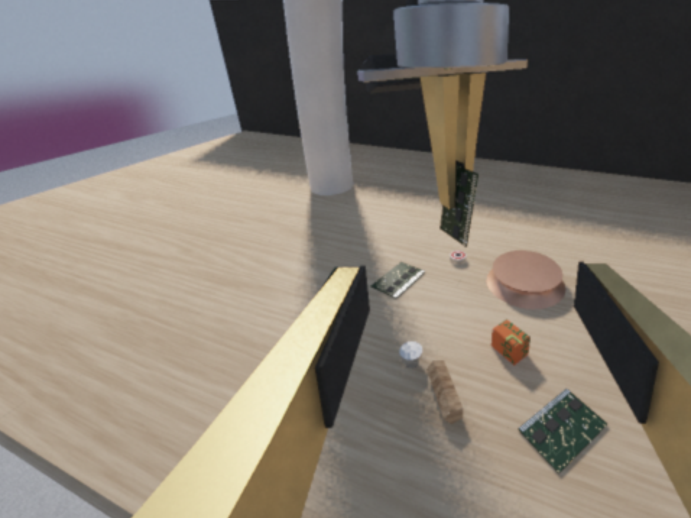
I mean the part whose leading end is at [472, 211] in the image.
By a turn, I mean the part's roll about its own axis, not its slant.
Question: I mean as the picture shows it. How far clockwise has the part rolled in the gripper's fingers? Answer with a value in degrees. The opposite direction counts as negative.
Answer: 11

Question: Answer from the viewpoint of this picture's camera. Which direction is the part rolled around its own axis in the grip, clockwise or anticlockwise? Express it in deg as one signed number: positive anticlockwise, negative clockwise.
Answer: -11
